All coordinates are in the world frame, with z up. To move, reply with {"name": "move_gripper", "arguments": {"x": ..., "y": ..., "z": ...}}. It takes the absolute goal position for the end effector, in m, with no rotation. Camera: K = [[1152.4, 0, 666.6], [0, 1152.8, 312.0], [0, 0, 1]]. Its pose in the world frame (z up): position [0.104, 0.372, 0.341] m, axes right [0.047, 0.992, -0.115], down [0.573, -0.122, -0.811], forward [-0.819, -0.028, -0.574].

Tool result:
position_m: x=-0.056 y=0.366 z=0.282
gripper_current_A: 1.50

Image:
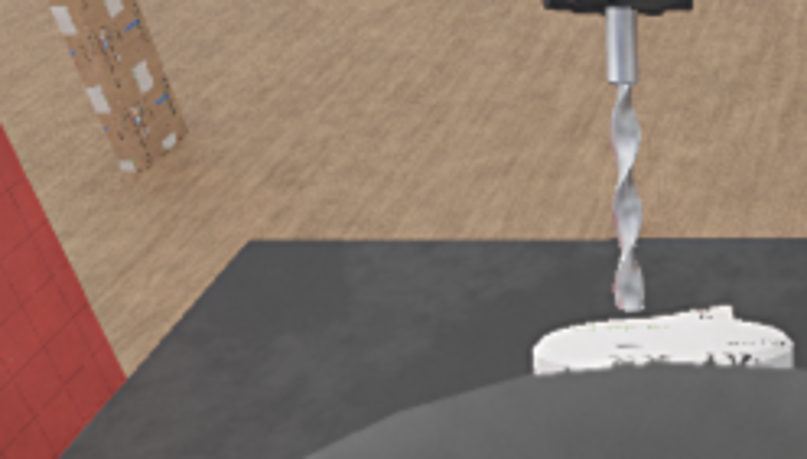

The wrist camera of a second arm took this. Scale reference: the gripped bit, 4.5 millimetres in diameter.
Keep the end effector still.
{"name": "move_gripper", "arguments": {"x": -0.056, "y": 0.366, "z": 0.282}}

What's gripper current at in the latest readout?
1.50 A
